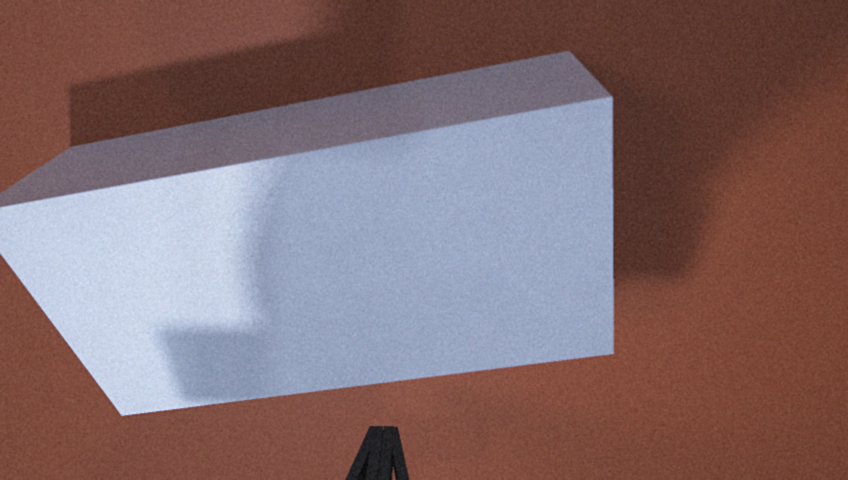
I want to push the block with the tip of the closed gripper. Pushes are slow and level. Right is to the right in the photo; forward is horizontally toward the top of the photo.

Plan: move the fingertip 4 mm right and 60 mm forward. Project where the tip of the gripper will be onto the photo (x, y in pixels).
(395, 188)

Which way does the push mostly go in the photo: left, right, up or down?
up

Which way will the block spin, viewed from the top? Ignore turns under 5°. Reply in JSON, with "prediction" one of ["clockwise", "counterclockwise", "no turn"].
{"prediction": "counterclockwise"}

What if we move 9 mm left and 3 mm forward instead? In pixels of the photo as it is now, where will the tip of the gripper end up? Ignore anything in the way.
(339, 422)
